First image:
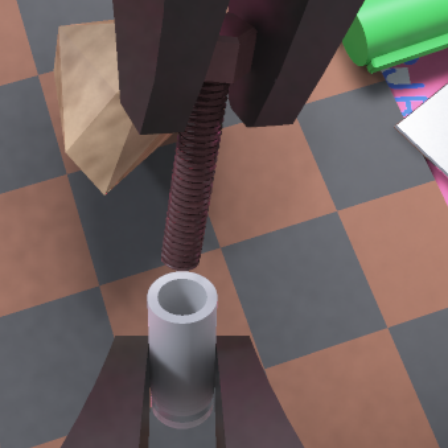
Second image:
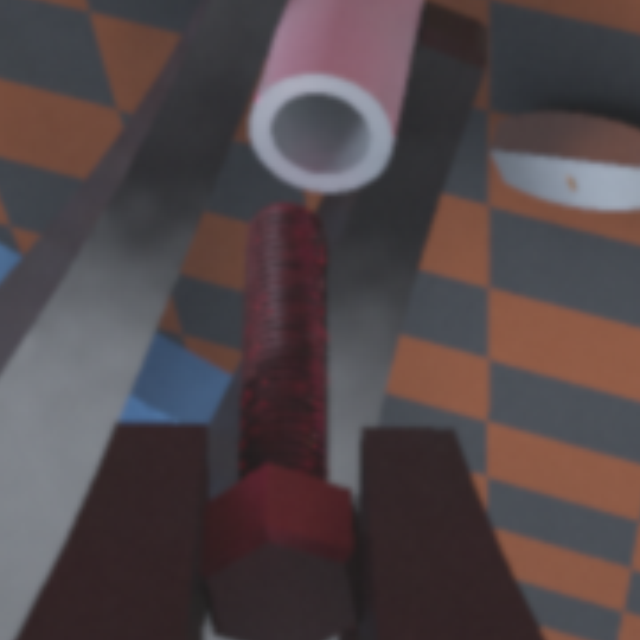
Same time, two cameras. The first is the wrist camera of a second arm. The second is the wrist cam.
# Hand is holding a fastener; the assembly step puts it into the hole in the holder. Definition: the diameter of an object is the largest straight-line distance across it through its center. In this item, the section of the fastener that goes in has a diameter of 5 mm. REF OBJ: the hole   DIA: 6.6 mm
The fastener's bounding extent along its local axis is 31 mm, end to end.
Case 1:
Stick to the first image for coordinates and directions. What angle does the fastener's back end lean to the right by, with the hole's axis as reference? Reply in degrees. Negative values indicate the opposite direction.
7

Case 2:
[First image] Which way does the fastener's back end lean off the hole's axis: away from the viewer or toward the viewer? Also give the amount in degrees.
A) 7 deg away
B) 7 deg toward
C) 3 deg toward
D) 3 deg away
A

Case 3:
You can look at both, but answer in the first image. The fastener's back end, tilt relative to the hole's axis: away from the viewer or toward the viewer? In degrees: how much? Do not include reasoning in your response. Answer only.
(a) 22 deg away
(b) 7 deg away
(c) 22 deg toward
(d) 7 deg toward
b

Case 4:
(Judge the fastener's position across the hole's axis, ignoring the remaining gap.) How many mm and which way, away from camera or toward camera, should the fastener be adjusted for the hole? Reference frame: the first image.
1.7 mm away from the camera.
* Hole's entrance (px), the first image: (182, 296)
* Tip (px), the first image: (180, 259)
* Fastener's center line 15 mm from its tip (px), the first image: (196, 156)
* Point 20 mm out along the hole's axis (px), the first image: (182, 178)
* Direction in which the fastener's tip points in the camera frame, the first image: [-0.12, 0.86, 0.50]
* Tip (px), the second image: (286, 233)
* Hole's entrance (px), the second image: (320, 134)
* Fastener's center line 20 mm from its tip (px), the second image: (284, 448)
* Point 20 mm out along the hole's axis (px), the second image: (267, 340)
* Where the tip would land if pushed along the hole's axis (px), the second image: (307, 152)
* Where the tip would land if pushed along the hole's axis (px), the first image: (180, 306)

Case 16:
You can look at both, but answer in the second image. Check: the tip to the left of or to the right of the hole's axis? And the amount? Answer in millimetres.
0.5 mm left
